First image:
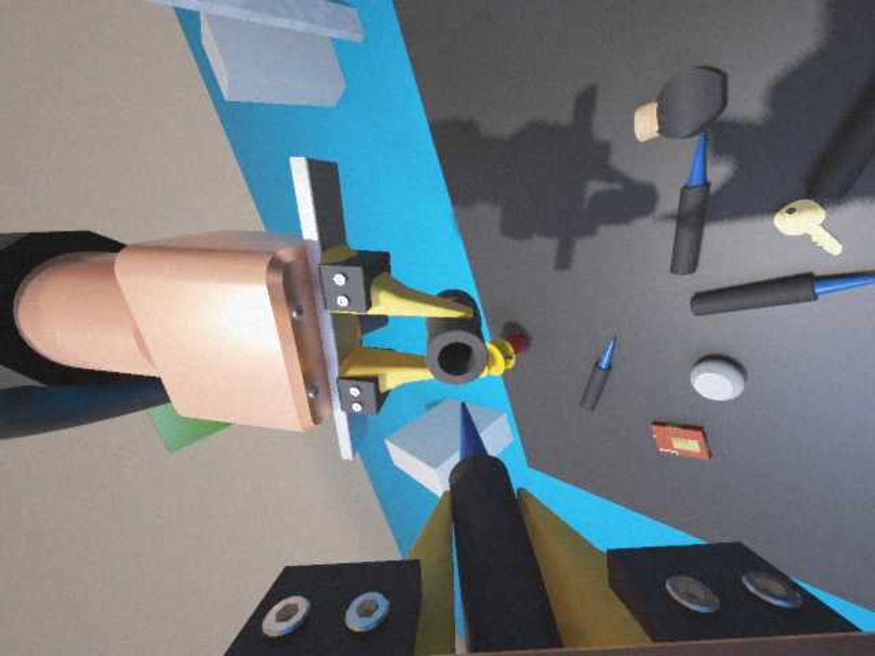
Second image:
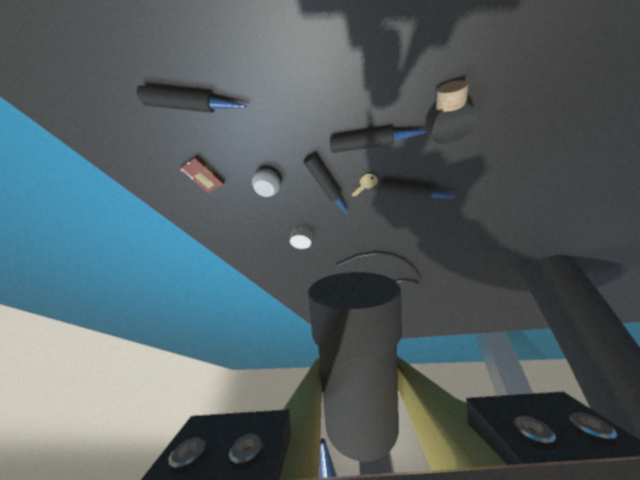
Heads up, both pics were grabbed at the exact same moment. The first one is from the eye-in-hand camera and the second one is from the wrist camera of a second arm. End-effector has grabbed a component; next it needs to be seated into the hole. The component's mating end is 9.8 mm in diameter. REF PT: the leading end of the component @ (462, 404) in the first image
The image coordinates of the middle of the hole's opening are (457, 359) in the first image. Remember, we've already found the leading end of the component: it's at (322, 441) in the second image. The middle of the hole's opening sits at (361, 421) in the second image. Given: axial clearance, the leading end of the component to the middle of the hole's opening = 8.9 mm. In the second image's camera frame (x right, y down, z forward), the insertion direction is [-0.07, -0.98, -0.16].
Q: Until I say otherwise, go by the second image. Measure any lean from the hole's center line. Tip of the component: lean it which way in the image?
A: Right
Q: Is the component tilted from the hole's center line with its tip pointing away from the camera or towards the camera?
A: Towards
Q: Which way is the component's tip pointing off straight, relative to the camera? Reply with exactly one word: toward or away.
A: toward
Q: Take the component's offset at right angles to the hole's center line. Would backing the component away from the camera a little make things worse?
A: Yes
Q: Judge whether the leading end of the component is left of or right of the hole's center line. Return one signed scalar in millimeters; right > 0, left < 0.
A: -13.3
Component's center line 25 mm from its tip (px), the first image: (474, 456)
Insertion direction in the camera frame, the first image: [-0.02, -0.40, 0.91]
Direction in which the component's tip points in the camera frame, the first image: [-0.09, -0.37, 0.93]
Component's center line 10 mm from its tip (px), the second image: (326, 463)
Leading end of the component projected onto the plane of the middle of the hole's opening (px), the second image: (320, 418)
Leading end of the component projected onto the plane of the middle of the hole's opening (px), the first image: (461, 389)
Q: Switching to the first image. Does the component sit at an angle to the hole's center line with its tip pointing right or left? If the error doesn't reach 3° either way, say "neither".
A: Left
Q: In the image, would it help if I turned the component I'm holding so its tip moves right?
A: Yes
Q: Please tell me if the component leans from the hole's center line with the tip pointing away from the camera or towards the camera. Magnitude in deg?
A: 2° away
